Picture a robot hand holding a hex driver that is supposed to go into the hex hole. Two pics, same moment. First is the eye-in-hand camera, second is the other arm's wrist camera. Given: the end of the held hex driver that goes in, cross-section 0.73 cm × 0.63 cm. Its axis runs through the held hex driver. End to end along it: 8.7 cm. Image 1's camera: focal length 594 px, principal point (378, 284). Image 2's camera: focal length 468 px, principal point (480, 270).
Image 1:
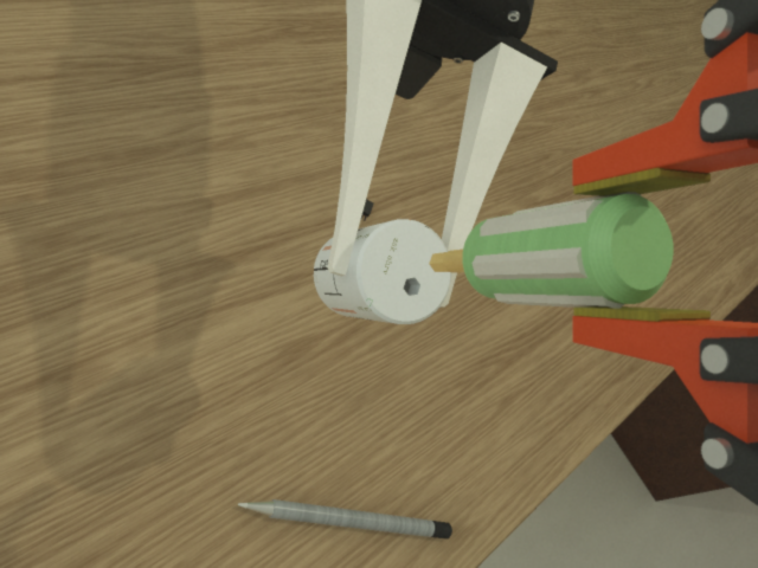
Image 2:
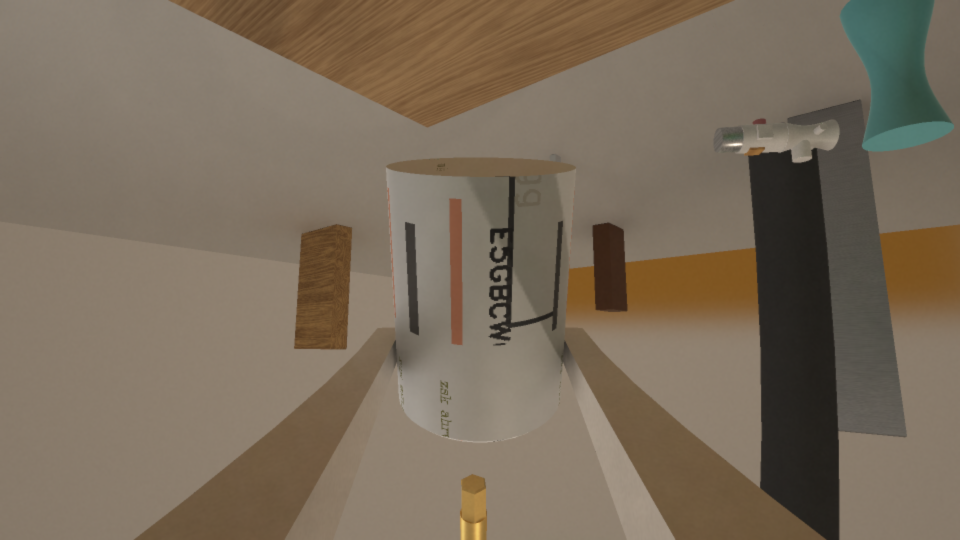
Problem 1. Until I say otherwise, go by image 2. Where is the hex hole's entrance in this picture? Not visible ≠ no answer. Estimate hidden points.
(493, 383)

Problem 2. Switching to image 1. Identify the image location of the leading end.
(437, 262)

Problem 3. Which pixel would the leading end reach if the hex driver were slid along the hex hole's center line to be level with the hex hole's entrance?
(405, 264)

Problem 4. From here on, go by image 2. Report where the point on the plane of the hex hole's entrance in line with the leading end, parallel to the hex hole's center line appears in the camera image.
(473, 398)

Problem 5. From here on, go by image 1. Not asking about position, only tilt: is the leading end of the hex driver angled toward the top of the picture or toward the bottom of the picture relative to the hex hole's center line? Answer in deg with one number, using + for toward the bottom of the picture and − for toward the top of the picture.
0

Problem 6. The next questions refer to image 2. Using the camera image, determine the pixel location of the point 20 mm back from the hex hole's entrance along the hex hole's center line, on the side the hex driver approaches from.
(492, 446)

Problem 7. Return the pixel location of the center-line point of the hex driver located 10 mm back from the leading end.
(473, 512)

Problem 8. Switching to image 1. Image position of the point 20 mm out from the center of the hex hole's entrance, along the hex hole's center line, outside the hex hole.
(437, 286)

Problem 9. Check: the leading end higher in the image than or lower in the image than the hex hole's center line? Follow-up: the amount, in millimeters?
8 mm higher

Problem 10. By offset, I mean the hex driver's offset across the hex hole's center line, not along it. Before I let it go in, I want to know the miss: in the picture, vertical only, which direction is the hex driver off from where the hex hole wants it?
Up

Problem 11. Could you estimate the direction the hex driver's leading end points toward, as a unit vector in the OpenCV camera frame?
[-0.39, 0.00, 0.92]

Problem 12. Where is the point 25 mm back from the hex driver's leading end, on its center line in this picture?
(477, 259)

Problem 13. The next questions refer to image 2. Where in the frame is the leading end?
(473, 482)

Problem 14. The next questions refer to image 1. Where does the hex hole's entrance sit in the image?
(411, 286)

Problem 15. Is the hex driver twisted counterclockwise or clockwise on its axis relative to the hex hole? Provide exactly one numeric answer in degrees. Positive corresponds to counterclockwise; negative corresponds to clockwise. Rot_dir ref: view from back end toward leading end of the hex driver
-2

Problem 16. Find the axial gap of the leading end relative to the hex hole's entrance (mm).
26

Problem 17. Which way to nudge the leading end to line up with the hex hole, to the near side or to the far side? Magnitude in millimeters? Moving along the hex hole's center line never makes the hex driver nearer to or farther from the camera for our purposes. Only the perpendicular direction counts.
3 mm to the far side

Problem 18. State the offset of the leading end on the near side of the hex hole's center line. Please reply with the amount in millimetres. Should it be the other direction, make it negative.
+3

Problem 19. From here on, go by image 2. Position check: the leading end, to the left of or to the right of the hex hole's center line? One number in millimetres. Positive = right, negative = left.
-5

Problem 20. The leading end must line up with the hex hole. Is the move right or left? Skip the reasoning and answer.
Right
